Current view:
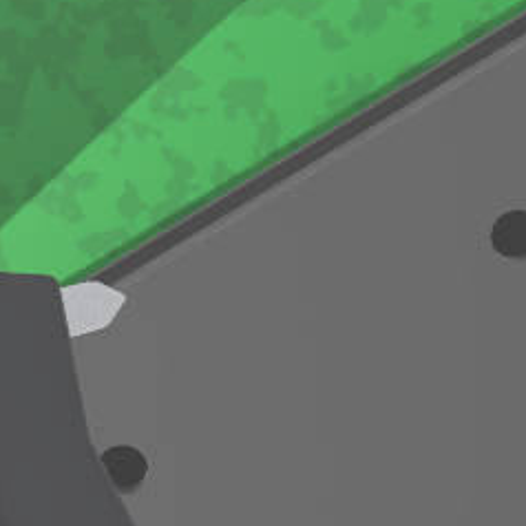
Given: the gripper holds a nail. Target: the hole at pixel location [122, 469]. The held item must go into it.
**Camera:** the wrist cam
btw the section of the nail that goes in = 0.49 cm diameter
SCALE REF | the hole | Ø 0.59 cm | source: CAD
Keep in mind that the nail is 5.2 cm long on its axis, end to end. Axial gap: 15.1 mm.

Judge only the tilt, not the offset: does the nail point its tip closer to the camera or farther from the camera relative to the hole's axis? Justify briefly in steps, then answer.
Tip at (122, 298)
10 mm back along its center line: (82, 308)
If it were straight, that would be at (119, 321)
The difference has a component of 6.8 px closer to the camera
At about 9.76 px/mm, that's 6.8 / 9.76 = 0.7 mm
Its rear end leans asin(0.7 / 10) = 4° that way, so its tip points farther from the camera
=> farther
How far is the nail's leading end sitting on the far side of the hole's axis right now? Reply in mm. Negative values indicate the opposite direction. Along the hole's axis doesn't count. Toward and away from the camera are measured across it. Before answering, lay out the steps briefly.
Tip at (122, 298), hole at (122, 469)
Gap along the axis ≈ 15.1 mm
Pushed straight in, it lands at (127, 267)
Its miss has a component of 201.6 px closer to the camera
Scale that way ≈ 8.46 px/mm
Offset = 201.6 / 8.46 = 23.8 mm
=> -23.8
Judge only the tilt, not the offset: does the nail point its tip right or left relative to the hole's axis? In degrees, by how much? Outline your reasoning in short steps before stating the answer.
Tip at (122, 298)
10 mm back along its center line: (82, 308)
If it were straight, that would be at (119, 321)
The difference has a component of 38.0 px left
At about 9.99 px/mm, that's 38.0 / 9.99 = 3.8 mm
Its rear end leans asin(3.8 / 10) = 22° that way, so its tip points right
=> right, 22 degrees
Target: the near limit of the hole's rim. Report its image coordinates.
(125, 445)
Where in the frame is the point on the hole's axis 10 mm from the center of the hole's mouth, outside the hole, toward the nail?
(119, 500)
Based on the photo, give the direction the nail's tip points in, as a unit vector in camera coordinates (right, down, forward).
[0.44, 0.01, 0.90]
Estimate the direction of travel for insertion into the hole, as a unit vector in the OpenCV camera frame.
[0.07, -0.11, 0.99]
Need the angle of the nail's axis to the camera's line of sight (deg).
24 degrees
